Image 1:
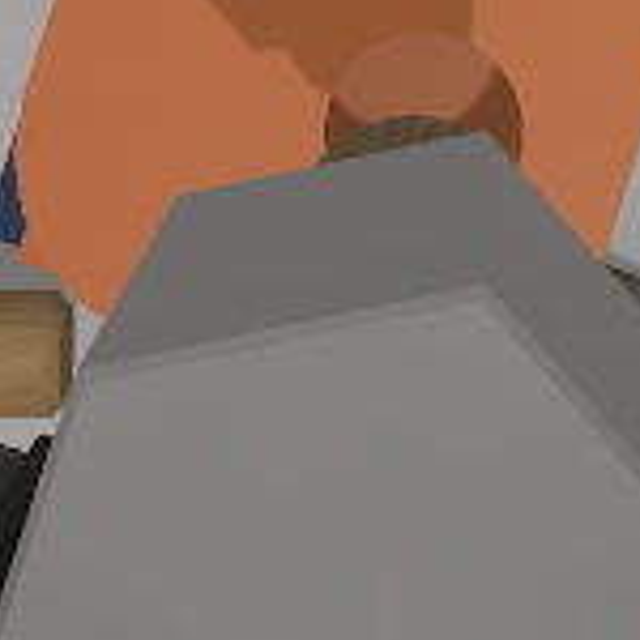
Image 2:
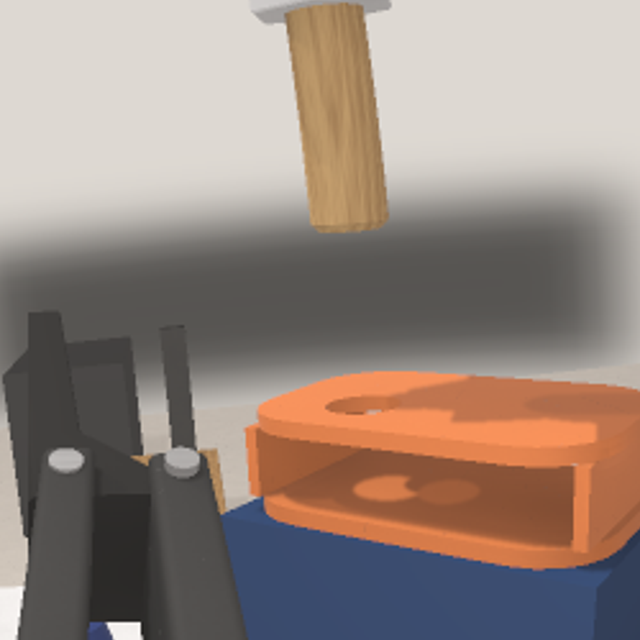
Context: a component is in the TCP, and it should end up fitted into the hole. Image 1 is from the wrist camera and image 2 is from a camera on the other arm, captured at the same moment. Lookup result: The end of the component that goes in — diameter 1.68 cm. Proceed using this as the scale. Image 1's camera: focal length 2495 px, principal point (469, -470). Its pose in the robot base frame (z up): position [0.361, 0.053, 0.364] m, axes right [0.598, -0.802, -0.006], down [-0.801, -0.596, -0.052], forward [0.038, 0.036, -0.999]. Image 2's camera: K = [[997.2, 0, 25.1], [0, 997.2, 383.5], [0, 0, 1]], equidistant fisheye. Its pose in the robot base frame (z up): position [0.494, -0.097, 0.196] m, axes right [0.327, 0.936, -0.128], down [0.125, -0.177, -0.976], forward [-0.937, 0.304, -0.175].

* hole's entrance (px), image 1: (424, 132)
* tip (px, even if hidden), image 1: (412, 229)
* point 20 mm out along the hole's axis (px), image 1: (417, 180)
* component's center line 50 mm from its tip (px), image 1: (384, 453)
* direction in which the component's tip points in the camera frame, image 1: [0.01, 0.05, 1.00]
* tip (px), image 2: (350, 230)
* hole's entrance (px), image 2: (363, 404)
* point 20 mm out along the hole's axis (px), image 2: (357, 312)
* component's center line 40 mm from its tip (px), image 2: (328, 40)
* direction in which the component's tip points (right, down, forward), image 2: [0.13, 0.98, 0.17]
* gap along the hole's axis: 37.5 mm
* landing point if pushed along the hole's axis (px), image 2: (364, 404)
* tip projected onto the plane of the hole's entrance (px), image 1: (425, 130)
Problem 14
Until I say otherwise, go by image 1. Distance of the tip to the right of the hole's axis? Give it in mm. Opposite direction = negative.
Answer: 0.1
